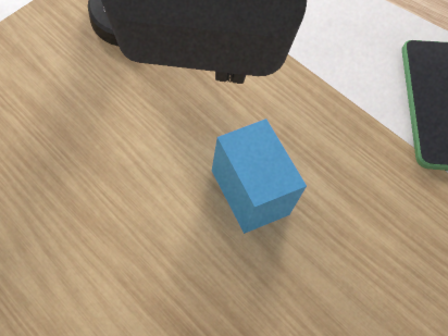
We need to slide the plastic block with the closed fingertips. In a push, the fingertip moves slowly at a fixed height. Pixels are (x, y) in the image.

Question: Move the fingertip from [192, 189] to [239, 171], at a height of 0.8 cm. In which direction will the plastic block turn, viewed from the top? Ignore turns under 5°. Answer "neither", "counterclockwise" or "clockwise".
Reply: clockwise

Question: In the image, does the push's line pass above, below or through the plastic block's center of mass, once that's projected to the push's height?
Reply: Above it

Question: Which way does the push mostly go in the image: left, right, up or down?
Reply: right
